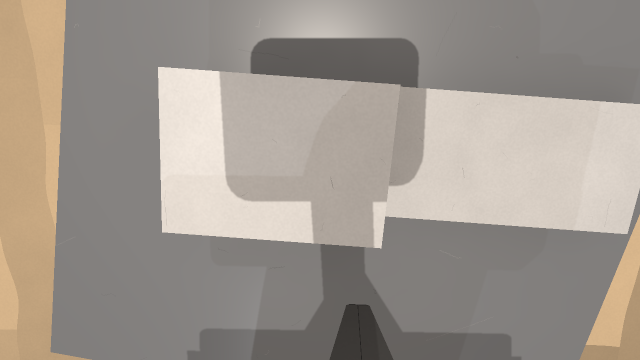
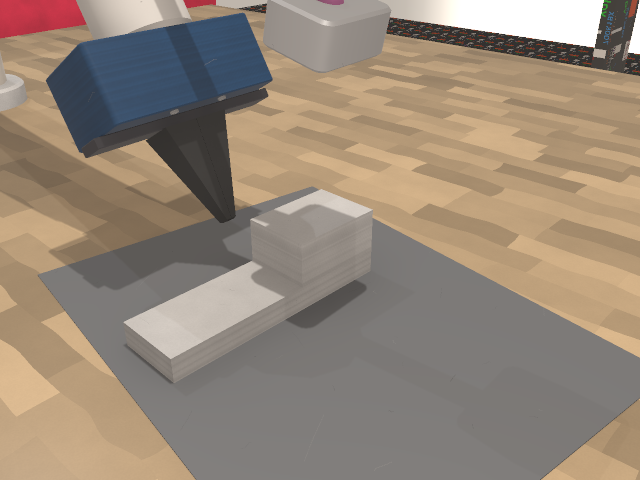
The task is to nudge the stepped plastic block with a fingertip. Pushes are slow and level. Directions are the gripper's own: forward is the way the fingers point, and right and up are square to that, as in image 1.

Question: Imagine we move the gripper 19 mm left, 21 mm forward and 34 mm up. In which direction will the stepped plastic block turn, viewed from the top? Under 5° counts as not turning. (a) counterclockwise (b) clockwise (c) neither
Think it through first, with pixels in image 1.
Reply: The push goes from (356, 309) to (294, 179).
In image 1, it goes mostly up.
The center of mass is at (363, 152). Projected to the push's height, it's at (367, 161).
The push's line passes left of the center of mass.
Pushing up, left of the center of mass, turns it clockwise.
Answer: b
